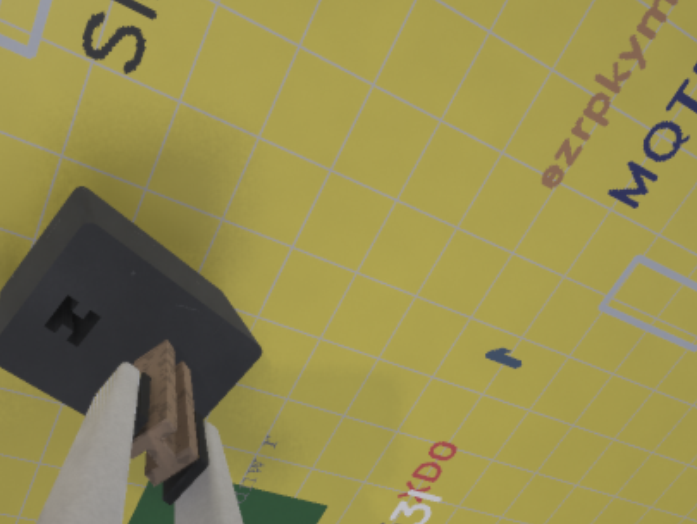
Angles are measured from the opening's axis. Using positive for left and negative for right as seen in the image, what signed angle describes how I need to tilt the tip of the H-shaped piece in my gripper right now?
8.1°
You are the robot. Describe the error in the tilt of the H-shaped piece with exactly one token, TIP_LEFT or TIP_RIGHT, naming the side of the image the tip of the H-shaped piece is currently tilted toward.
TIP_RIGHT
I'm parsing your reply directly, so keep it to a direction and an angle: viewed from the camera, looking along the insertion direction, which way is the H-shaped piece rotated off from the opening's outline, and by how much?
clockwise 15.7°
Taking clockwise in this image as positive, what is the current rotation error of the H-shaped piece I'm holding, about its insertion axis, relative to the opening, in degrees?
+15.7°
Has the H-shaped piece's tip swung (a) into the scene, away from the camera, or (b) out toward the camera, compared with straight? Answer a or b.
a
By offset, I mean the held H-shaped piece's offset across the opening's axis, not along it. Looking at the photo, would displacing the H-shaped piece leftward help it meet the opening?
Yes
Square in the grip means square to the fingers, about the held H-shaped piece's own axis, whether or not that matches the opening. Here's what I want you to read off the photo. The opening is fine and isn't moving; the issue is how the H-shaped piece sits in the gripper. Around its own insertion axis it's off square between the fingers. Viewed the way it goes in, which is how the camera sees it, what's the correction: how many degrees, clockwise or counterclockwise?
15.7 degrees counterclockwise
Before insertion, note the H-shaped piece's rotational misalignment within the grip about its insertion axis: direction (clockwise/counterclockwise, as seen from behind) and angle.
Clockwise, 15.7°
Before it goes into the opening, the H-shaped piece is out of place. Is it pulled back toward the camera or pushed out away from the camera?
Pushed out
